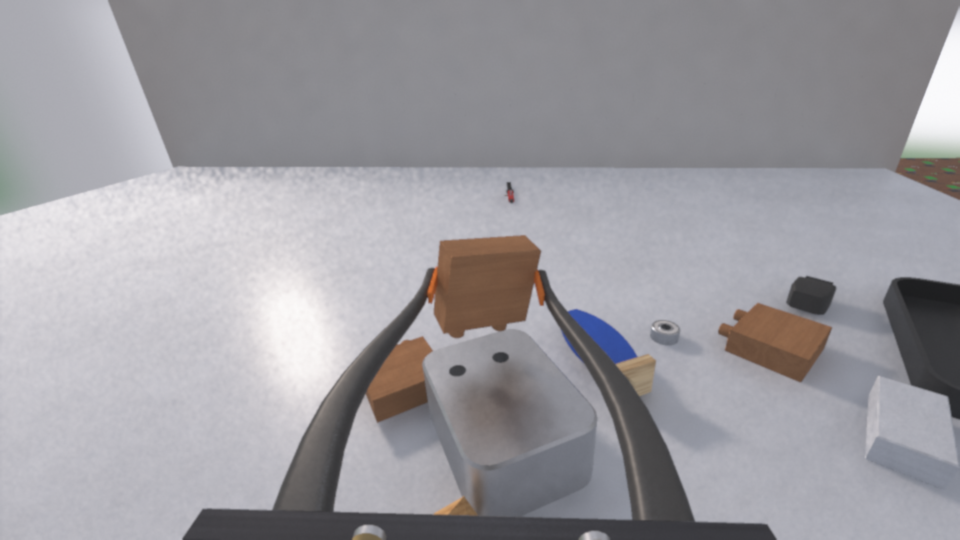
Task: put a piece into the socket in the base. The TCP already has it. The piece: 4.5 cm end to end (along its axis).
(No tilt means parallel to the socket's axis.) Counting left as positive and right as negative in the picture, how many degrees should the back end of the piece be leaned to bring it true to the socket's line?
11°
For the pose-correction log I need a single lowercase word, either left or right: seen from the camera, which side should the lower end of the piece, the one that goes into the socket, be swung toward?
right
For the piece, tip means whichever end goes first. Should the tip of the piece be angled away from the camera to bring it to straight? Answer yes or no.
no
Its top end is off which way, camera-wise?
Toward the camera.
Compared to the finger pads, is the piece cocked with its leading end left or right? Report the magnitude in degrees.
left, 7°
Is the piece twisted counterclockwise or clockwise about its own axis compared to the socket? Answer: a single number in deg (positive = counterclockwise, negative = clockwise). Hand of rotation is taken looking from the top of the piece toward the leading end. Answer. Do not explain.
+1
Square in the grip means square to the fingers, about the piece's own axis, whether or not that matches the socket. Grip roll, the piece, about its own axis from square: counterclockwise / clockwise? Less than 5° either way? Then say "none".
counterclockwise
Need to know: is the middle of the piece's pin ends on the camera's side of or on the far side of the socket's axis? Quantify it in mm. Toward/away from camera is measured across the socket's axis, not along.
far side, 8.5 mm
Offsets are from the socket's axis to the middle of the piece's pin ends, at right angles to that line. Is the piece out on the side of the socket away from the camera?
Yes
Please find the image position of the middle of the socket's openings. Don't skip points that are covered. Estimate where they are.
(479, 363)
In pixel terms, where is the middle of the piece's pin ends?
(477, 330)
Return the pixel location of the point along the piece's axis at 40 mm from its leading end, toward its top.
(489, 255)
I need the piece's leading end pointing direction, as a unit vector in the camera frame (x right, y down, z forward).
[-0.13, 0.86, 0.49]
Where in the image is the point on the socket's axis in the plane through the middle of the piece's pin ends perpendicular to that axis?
(477, 341)
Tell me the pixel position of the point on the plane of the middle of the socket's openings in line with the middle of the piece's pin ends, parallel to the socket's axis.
(479, 352)
